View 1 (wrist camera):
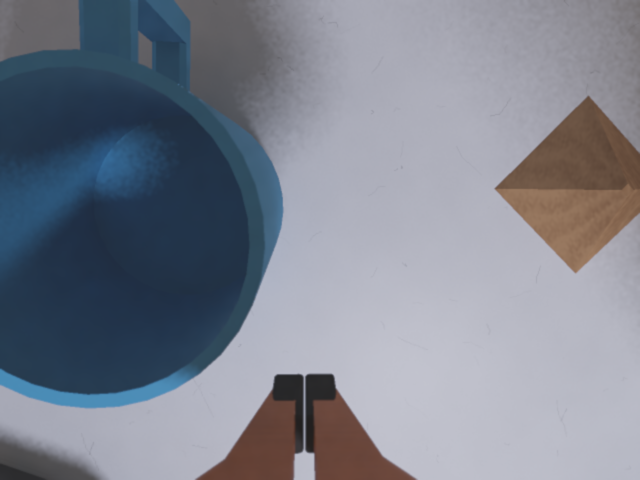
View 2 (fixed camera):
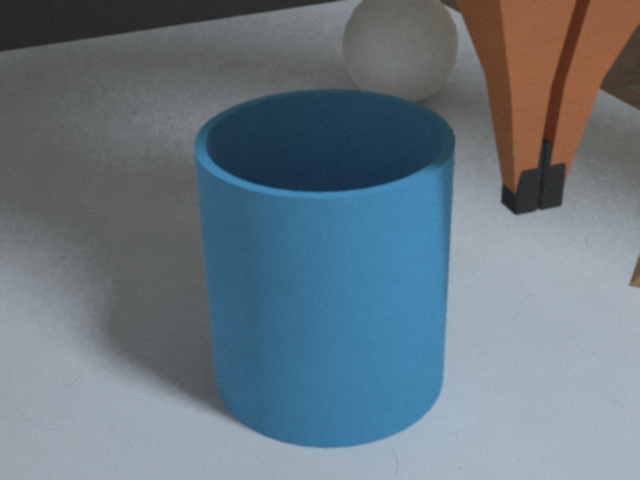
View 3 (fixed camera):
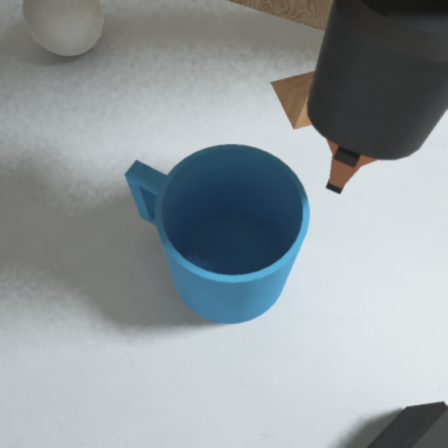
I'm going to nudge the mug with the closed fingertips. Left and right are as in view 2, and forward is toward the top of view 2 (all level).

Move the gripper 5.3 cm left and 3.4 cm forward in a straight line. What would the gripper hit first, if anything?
The mug
